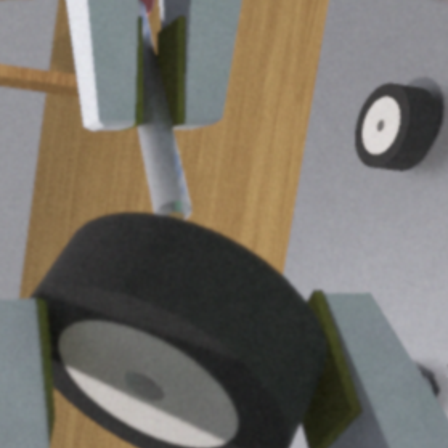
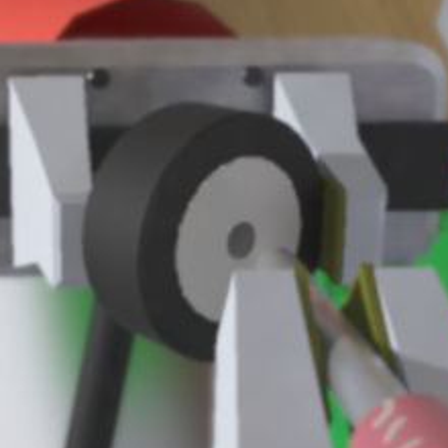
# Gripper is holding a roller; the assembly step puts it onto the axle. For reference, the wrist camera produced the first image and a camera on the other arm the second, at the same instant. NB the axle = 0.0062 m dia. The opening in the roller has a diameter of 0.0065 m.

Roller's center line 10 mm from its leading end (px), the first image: [159, 358]
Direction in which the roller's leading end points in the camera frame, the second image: [0.57, 0.20, -0.80]
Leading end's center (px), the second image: [241, 241]
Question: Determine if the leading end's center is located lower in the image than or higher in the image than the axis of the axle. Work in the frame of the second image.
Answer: Lower
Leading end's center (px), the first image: [187, 309]
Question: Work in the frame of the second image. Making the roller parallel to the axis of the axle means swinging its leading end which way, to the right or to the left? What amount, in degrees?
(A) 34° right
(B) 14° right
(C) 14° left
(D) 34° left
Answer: D
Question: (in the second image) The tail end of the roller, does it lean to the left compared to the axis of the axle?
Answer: Yes
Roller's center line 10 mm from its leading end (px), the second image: [200, 227]
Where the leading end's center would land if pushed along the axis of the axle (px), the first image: [167, 213]
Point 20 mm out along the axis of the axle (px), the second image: [249, 230]
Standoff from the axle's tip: 18.7 mm
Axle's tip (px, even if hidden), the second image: [275, 265]
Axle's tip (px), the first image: [174, 218]
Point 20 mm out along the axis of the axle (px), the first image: [196, 320]
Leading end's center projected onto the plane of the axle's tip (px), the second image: [264, 274]
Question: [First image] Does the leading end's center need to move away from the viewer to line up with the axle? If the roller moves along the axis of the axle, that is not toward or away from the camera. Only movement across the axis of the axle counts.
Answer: Yes
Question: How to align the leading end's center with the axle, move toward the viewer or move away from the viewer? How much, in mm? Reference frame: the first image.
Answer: 1.8 mm away
